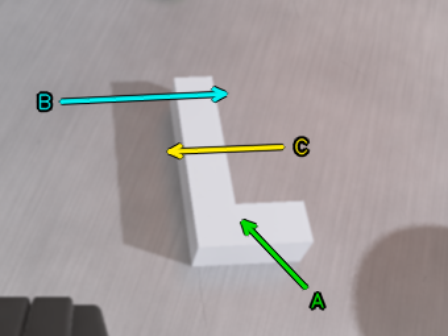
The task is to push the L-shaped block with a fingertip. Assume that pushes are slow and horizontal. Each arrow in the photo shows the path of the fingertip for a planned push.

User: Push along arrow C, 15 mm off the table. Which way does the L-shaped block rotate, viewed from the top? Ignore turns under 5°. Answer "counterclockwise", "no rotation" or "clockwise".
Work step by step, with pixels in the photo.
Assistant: The push goes from [282, 147] to [170, 151].
In the photo, it goes mostly left.
The center of mass is at [218, 182]. Projected to the push's height, it's at [220, 176].
The push's line passes above the center of mass.
Pushing left, above the center of mass, turns it counterclockwise.
Answer: counterclockwise
